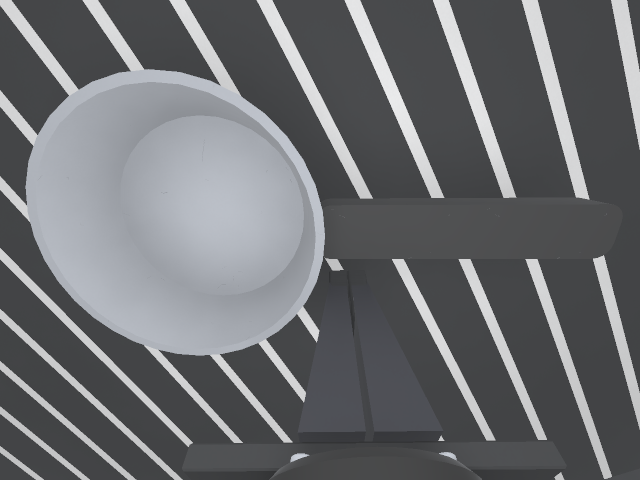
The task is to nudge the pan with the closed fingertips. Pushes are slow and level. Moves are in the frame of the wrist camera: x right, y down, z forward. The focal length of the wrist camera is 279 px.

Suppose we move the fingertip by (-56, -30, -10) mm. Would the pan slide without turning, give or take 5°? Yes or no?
Yes

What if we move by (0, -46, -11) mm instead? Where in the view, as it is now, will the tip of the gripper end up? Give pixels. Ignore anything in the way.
(348, 183)
